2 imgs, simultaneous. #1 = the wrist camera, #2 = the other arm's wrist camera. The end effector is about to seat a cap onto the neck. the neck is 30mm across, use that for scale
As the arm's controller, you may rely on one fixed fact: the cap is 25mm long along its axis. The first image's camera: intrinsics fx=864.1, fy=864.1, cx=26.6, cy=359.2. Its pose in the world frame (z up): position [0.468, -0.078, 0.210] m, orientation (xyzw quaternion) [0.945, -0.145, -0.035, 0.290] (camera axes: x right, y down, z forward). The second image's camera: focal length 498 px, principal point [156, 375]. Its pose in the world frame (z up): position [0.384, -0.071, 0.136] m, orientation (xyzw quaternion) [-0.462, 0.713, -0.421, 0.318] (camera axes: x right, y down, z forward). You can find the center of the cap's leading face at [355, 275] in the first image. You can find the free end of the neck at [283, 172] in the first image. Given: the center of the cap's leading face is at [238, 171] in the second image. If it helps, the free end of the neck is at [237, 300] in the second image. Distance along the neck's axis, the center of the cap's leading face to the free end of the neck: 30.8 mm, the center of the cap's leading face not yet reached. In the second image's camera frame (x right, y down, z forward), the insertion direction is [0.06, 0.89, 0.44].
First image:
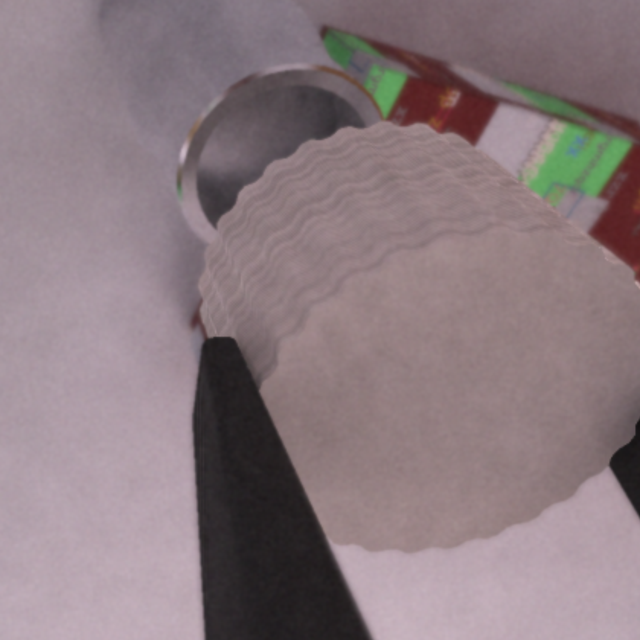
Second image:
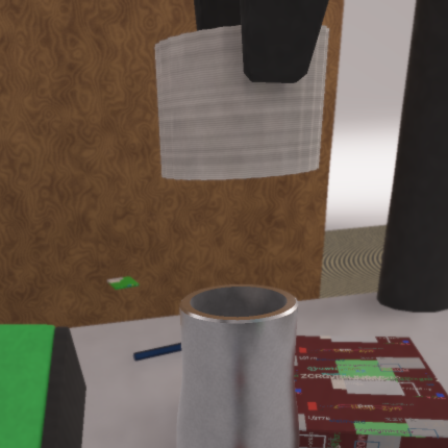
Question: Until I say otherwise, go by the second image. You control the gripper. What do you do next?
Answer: It's lined up and straight, so guide it straight on.
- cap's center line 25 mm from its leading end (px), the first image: [450, 411]
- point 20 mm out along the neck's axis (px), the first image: [326, 234]
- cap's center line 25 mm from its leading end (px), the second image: [239, 41]
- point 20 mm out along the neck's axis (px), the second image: [238, 219]
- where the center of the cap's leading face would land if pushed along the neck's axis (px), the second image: [237, 300]
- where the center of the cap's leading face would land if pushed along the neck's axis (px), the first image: [282, 171]
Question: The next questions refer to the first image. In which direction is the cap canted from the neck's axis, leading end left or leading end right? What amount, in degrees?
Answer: 0°
